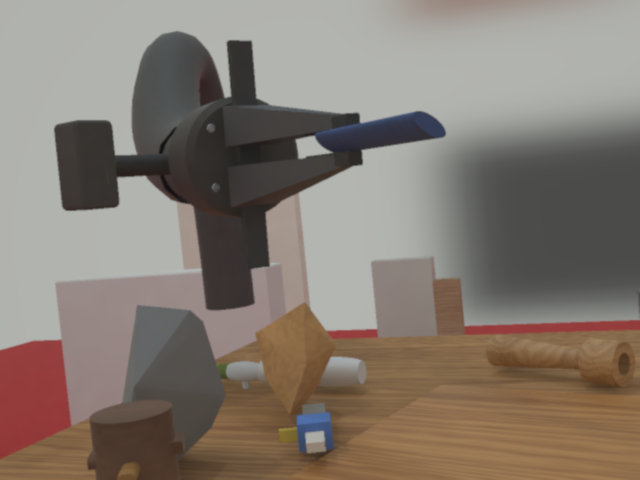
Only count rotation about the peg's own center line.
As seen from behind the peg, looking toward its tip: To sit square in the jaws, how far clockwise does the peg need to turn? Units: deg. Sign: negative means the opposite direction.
30
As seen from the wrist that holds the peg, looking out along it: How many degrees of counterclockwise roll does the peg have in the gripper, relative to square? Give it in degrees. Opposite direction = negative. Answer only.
30
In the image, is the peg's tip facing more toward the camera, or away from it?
Toward
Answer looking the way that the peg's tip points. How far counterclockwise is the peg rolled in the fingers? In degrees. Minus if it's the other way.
30
